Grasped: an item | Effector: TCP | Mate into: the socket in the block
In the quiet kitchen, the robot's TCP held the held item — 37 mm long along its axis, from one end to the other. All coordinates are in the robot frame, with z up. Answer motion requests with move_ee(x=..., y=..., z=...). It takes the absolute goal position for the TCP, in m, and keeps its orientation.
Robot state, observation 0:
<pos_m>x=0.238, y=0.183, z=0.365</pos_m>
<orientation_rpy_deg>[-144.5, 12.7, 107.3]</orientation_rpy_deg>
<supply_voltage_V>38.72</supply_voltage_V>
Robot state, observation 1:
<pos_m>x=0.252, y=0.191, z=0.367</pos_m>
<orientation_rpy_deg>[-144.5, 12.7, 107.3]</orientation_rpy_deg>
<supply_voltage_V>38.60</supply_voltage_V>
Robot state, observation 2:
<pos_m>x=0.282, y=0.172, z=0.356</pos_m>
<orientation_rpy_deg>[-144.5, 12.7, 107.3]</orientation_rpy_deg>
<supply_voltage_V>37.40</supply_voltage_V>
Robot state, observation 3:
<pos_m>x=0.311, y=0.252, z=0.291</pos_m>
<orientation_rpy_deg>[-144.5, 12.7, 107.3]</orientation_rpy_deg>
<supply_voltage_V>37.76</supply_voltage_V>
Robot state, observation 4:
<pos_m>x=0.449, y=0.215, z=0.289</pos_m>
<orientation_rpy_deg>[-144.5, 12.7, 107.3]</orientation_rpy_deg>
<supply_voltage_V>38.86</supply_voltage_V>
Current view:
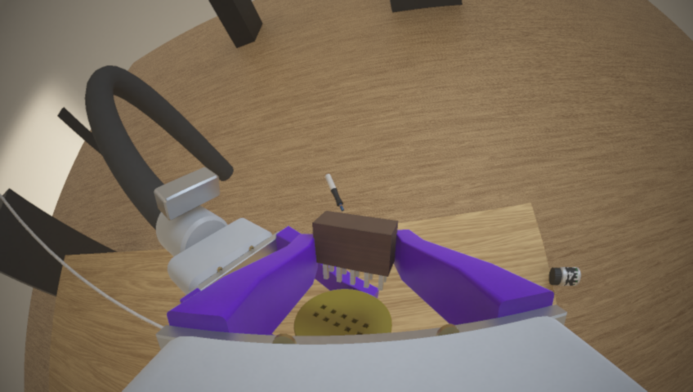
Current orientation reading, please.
[-144.5, 12.7, 107.3]
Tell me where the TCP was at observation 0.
x=0.238, y=0.183, z=0.365
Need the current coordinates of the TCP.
x=0.449, y=0.215, z=0.289
